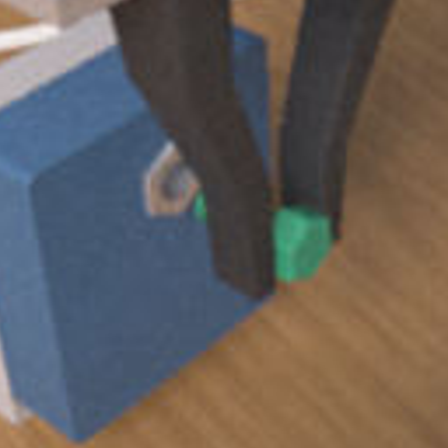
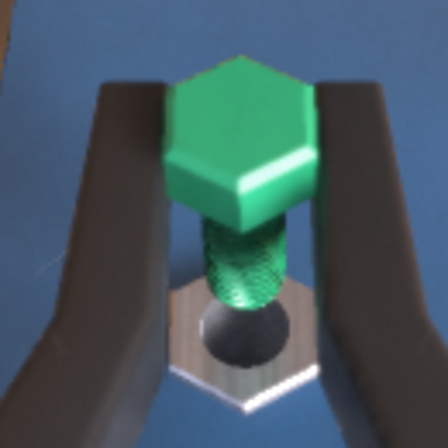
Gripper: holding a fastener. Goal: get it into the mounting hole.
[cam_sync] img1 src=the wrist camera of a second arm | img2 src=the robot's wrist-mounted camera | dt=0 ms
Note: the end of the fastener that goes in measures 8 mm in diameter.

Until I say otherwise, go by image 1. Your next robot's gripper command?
Tilt the fastener's tail end 3° down in the image, pivoting on its tip. Move the fastener 0.8 mm up in the image and 0.8 mm closer to the camera. Then push it straight in.
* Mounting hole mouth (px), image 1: (178, 180)
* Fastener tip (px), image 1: (207, 201)
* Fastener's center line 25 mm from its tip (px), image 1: (305, 248)
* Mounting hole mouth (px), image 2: (244, 327)
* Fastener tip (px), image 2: (245, 275)
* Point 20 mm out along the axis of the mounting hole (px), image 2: (245, 216)
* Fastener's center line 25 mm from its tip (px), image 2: (240, 126)
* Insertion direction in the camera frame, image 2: [0.00, 0.66, 0.75]
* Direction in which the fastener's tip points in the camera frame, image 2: [0.02, 0.62, 0.78]
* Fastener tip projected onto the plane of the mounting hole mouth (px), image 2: (245, 318)
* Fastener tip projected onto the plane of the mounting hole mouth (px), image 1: (178, 184)

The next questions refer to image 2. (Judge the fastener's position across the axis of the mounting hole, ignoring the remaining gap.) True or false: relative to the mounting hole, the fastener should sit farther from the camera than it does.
False
